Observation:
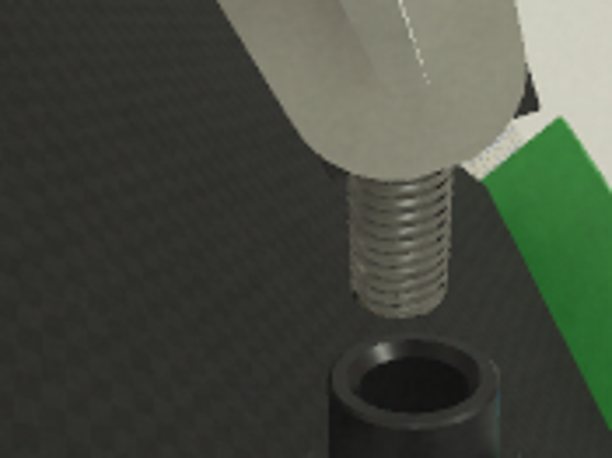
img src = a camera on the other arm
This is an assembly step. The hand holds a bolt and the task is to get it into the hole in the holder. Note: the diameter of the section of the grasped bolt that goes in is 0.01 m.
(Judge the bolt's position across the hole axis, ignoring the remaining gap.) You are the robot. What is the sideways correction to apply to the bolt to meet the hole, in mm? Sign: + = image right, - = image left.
+1.5 mm

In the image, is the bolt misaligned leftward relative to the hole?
Yes

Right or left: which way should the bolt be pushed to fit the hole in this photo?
It should be pushed to the right.

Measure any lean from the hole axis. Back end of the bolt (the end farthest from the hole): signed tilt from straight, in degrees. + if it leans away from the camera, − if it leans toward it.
-16°

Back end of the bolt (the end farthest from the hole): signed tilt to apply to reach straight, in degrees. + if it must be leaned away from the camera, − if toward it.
16°

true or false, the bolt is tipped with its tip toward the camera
false
